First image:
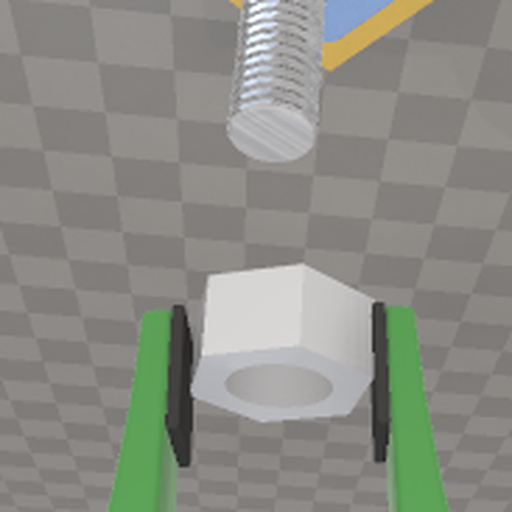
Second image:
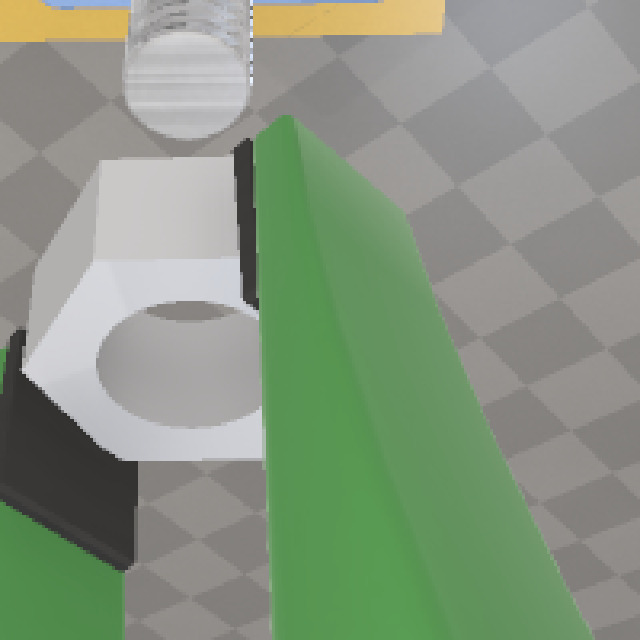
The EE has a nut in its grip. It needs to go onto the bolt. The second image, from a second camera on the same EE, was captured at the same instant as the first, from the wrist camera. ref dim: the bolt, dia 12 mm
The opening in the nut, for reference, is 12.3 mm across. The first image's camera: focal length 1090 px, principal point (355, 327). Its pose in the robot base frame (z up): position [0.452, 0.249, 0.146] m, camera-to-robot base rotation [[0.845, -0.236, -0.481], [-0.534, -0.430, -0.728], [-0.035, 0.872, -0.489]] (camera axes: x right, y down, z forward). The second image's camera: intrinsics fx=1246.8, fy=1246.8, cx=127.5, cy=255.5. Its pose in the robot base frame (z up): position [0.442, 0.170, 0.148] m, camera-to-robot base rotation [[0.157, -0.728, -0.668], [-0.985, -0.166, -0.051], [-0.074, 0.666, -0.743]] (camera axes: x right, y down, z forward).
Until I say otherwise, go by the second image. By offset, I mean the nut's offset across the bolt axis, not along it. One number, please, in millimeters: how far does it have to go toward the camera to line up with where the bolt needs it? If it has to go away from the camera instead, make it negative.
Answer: -3.6 mm
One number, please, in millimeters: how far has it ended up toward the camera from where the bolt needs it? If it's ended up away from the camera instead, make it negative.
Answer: +3.6 mm
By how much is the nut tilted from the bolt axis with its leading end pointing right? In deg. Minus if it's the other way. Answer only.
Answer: -2
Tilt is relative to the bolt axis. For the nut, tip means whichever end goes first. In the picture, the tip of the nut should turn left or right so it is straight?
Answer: right
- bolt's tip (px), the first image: (271, 136)
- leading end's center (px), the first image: (283, 307)
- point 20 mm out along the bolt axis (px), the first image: (259, 265)
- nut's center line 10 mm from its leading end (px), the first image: (279, 385)
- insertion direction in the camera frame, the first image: [0.04, -0.87, 0.49]
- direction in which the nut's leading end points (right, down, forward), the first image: [0.02, -0.89, 0.46]
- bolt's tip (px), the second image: (186, 89)
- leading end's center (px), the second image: (190, 261)
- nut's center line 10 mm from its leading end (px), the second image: (190, 365)
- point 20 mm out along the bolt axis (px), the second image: (176, 236)
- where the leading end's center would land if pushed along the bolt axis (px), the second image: (201, 55)
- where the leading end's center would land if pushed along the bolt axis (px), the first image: (297, 130)
